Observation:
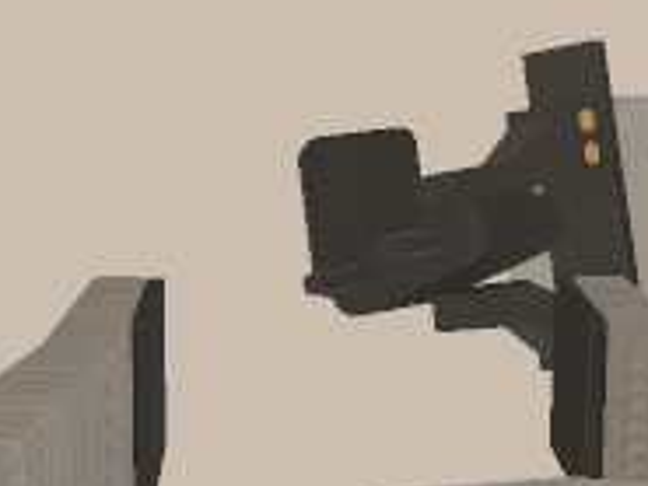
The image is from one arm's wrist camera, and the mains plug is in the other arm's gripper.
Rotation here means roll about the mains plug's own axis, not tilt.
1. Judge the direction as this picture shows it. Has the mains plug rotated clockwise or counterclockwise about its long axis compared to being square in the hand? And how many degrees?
counterclockwise, 16.5 deg
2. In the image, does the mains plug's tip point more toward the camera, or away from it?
toward
